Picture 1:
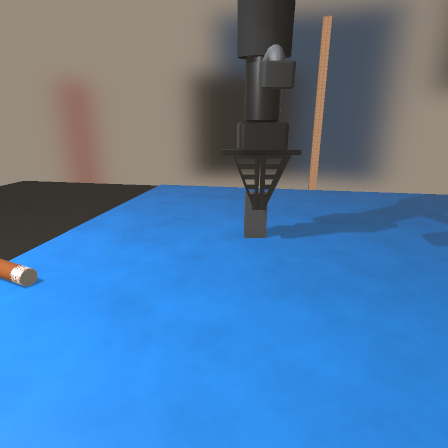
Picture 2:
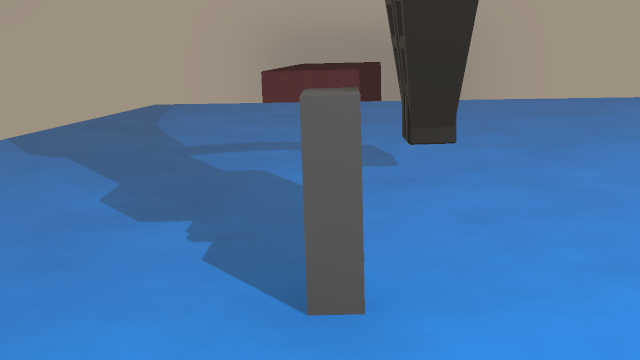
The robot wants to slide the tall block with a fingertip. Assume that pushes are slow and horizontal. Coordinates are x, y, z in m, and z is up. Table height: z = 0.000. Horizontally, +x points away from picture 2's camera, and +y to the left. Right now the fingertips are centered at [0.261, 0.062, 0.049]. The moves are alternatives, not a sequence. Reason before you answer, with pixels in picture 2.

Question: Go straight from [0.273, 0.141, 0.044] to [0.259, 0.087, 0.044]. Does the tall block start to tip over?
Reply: Center of mass: [333, 196]
Path: [178, 157] to [347, 159]
The push is 0.044 m up, and the edge of the base is 0.009 m past the center of mass.
Tipping takes table friction over about 0.2, and most tables have more.
Answer: Yes.

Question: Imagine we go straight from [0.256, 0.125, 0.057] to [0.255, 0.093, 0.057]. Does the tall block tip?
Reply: Center of mass: [333, 196]
Path: [220, 124] to [327, 121]
The push is 0.057 m up, and the edge of the base is 0.009 m past the center of mass.
Tipping takes table friction over about 0.2, and most tables have more.
Answer: Yes

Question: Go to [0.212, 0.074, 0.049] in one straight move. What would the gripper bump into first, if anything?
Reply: Path of the gripper's tip: [428, 140] to [406, 168]
Height above the table: 0.049 m to 0.049 m
Nothing is in the way.
Answer: Nothing
